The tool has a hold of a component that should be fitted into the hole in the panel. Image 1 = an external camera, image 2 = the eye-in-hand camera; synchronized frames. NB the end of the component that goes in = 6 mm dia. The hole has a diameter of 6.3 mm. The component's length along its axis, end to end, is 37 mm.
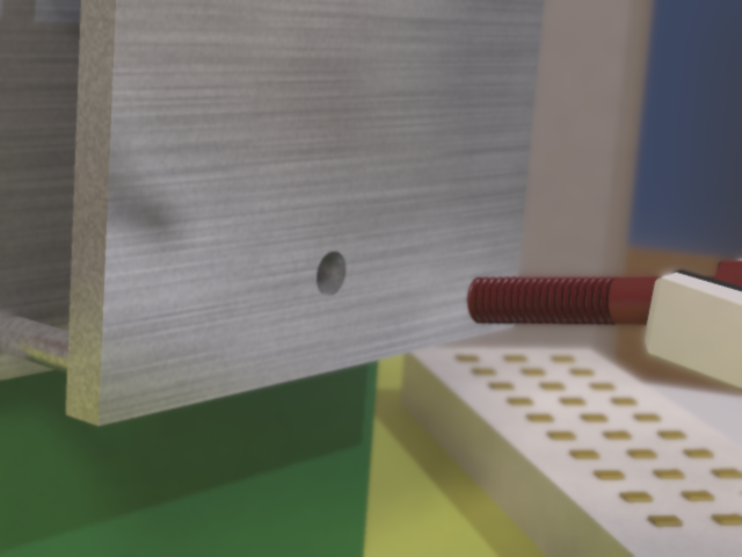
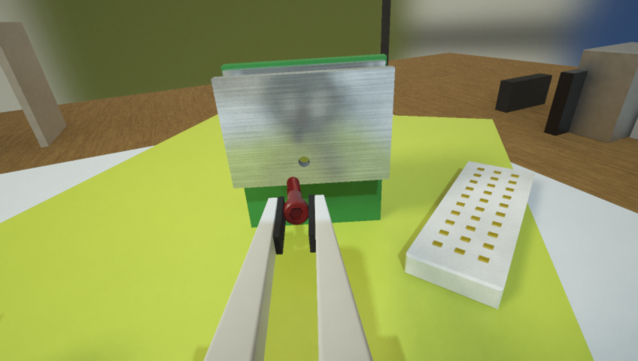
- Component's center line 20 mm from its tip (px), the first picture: [628, 301]
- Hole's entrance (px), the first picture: [331, 273]
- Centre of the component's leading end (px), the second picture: [293, 182]
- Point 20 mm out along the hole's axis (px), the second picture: [303, 178]
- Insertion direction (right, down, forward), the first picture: [-0.78, -0.18, 0.60]
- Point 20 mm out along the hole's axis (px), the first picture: [450, 301]
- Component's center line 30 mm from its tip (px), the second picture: [295, 206]
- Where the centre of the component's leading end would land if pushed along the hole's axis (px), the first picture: [310, 262]
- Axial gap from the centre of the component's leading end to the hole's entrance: 27.1 mm
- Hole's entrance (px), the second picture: [304, 161]
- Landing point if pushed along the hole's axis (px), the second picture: [295, 158]
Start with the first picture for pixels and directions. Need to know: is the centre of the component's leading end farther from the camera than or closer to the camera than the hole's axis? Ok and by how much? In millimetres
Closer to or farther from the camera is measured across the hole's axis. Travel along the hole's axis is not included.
Closer, 4.8 mm
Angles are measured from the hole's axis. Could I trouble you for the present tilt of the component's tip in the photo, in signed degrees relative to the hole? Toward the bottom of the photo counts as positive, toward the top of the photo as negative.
+11.0°
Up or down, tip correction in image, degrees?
Up 11.0°
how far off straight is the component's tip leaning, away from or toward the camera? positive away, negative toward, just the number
-3.2°
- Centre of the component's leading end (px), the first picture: [477, 300]
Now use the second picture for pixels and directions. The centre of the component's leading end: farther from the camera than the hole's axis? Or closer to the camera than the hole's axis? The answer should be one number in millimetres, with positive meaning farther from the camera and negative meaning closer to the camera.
-1.3
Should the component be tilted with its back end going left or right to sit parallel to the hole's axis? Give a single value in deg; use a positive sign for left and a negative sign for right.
4.2
